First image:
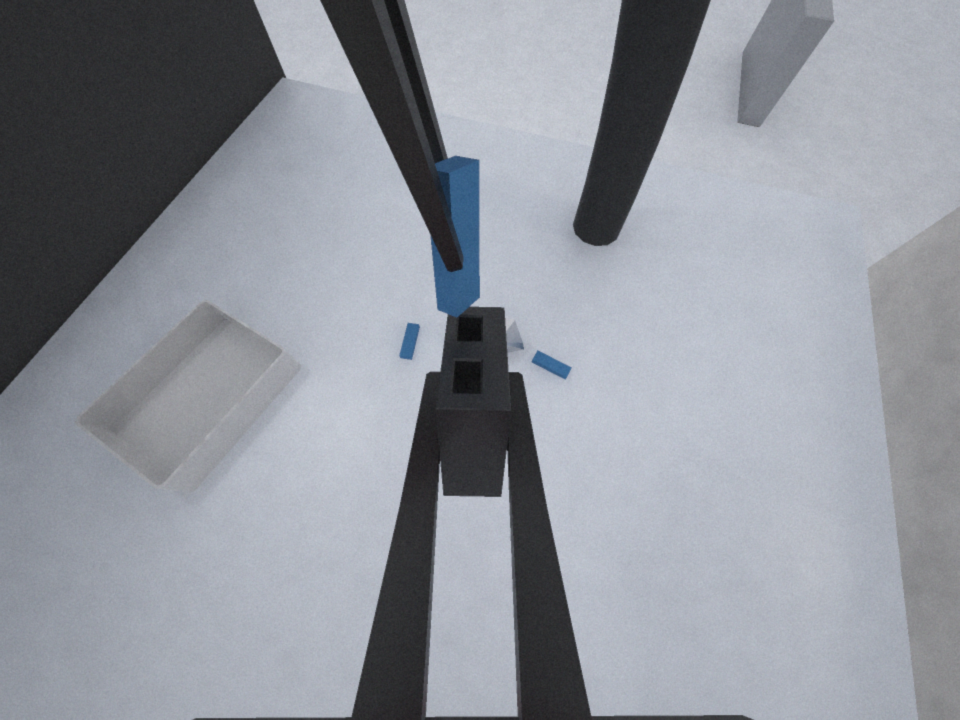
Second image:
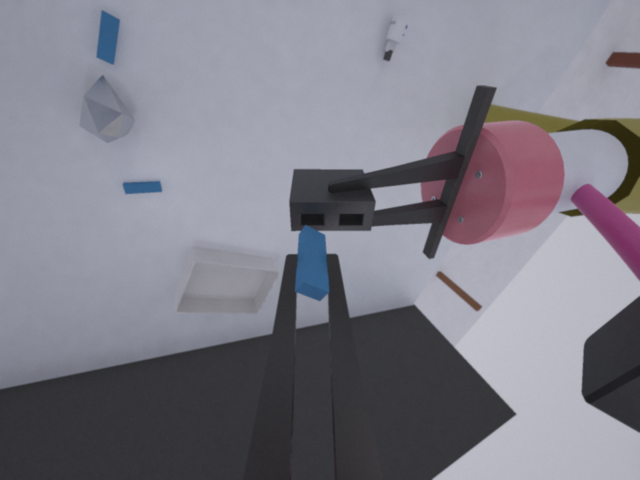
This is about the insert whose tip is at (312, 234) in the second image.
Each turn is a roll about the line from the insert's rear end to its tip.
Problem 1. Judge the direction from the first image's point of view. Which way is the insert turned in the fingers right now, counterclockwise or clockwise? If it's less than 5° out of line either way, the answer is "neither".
Clockwise
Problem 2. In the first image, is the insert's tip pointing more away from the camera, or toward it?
Away
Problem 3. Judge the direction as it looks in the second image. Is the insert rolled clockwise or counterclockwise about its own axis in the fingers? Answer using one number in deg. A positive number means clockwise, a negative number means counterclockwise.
32
